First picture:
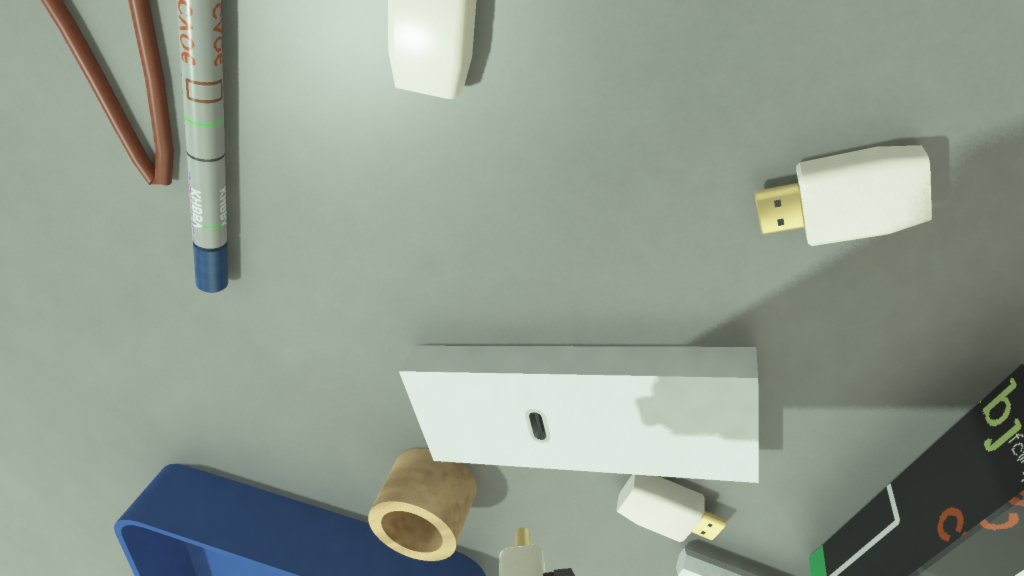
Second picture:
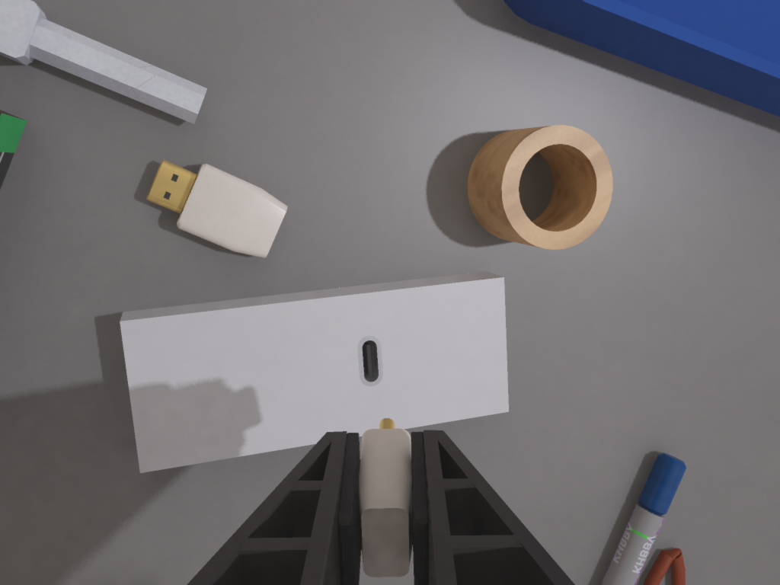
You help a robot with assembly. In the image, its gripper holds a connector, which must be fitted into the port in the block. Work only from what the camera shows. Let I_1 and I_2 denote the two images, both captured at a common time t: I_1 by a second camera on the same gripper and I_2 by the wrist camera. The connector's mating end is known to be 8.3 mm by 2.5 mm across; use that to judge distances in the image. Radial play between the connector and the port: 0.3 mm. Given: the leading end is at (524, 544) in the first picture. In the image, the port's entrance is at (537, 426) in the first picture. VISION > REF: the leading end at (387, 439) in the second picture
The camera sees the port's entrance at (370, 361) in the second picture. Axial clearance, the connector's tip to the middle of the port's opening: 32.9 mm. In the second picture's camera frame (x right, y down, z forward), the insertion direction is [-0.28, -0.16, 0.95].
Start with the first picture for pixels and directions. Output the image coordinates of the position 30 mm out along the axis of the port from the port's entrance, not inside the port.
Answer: (502, 540)
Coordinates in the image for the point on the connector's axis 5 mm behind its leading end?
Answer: (525, 565)
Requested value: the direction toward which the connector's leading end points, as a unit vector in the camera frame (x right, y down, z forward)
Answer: [0.00, -0.37, 0.93]
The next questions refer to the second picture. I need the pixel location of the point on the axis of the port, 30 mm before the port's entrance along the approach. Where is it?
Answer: (415, 405)
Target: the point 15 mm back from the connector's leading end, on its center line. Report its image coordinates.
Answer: (386, 496)
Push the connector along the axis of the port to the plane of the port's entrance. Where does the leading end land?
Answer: (343, 383)
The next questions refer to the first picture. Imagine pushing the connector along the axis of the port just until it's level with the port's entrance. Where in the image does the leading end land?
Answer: (560, 414)
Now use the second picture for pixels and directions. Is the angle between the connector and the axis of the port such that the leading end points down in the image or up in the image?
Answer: up
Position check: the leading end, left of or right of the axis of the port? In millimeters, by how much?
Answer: 5.7 mm left
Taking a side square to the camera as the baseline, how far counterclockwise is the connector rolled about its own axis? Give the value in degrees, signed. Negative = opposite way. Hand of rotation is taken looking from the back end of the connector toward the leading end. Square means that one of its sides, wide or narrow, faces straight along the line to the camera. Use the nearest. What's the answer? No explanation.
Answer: 2
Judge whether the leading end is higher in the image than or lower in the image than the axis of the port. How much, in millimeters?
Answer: 4.2 mm lower
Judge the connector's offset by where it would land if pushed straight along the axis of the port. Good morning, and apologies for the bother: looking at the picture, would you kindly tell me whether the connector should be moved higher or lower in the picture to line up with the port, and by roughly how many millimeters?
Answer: Higher, by 4.2 mm
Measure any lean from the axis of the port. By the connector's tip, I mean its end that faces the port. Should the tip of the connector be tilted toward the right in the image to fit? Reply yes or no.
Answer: no
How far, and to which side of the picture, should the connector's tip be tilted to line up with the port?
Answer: 16° to the left
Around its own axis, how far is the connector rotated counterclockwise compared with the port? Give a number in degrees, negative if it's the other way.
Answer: -1
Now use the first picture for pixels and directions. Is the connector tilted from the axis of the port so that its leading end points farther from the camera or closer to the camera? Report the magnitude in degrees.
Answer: 17° farther
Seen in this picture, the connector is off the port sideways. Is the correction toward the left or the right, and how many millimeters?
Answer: Toward the left, 4.2 mm
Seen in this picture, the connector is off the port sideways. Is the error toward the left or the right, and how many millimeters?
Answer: Toward the right, 4.2 mm
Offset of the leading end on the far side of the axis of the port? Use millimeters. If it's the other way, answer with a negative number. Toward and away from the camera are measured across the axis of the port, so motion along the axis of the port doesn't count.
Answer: -5.8
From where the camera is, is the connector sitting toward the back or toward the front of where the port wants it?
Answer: front
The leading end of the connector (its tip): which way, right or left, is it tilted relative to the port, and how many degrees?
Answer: Left, 12°
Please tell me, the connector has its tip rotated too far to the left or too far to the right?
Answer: Too far to the left.
